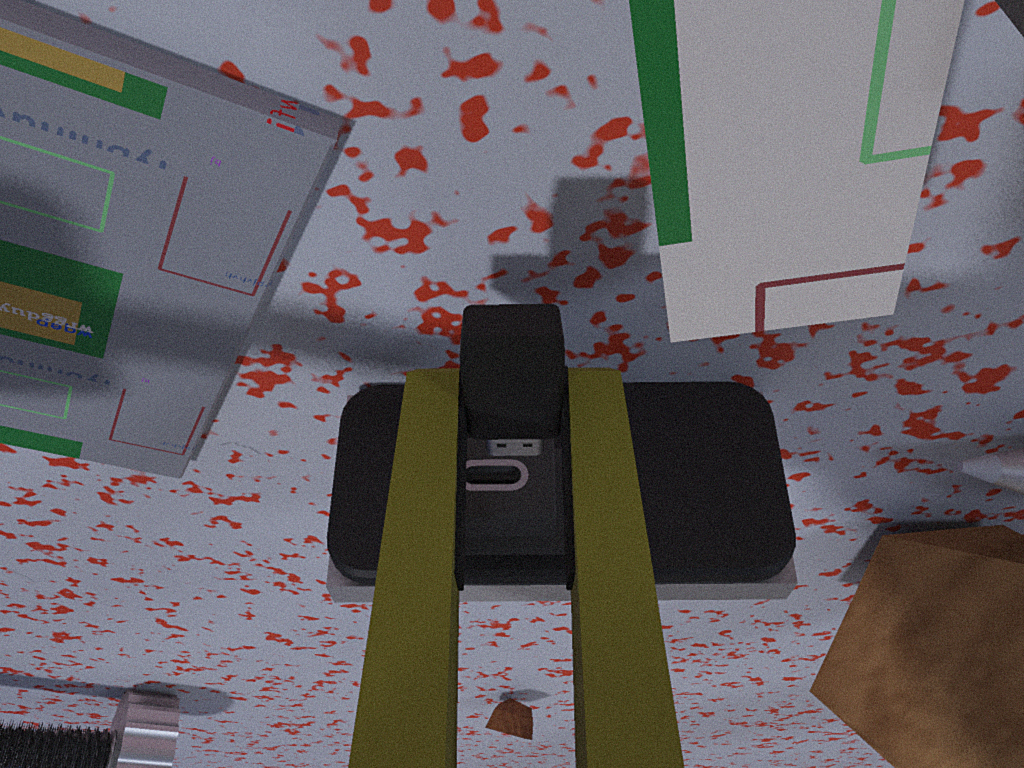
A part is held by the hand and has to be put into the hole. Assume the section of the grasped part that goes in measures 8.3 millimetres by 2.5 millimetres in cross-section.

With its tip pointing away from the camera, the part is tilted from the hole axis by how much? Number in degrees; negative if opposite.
0
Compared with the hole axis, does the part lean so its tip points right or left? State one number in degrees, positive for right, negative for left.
0
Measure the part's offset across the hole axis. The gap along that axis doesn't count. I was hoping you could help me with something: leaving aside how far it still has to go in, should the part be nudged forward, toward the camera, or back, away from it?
back
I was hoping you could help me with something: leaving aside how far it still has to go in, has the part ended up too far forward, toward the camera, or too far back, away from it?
forward
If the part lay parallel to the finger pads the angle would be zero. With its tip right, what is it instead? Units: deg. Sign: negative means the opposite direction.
1
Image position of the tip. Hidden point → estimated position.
x=514, y=448
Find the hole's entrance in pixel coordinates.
x=492, y=475
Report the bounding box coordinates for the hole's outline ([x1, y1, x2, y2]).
[463, 465, 521, 484]
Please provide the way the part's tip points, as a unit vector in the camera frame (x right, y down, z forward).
[0.02, 0.53, 0.85]
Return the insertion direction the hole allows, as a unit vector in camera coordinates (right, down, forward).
[0.01, 0.54, 0.84]
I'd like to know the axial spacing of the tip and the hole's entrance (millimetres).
13 mm
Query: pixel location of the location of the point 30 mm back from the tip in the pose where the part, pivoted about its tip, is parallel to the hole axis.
x=513, y=322
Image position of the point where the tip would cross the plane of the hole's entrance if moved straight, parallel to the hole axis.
x=515, y=490
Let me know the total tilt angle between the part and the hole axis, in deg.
1 degree
